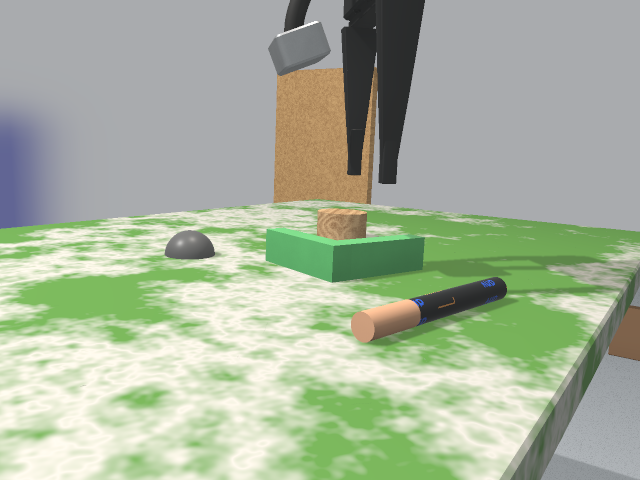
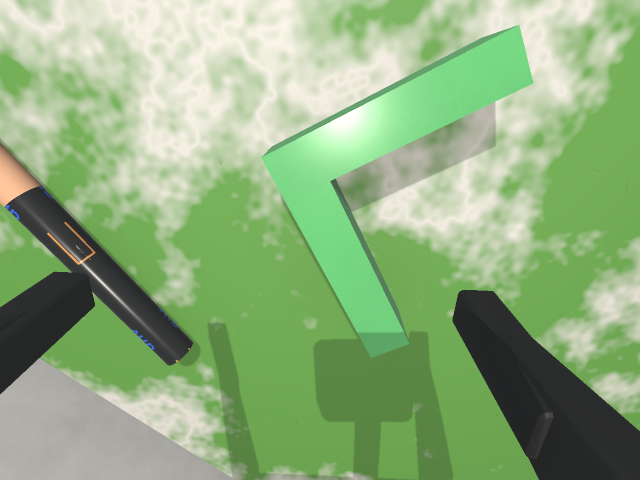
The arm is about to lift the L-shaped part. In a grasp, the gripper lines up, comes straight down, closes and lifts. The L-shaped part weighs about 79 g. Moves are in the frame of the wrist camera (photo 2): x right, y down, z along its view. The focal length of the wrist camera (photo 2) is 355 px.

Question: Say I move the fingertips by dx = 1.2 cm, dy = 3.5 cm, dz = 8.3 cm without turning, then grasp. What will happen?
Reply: A finger catches its edge, and pushes it aside.

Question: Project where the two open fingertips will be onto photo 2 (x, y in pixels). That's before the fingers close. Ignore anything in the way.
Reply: (225, 337) and (413, 345)

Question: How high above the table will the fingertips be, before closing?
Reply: 1.4 cm
